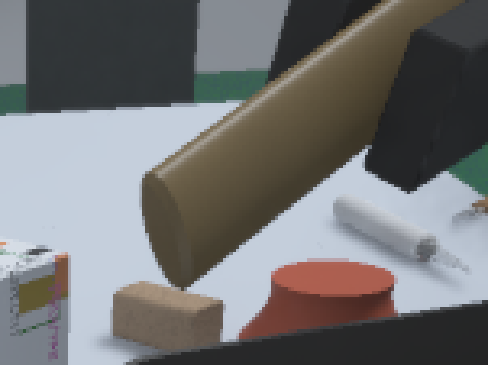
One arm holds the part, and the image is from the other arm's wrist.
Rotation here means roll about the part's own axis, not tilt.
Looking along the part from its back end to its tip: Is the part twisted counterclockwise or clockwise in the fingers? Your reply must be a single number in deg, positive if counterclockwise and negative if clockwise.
-28
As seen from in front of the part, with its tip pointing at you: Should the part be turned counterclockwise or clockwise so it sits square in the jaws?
clockwise
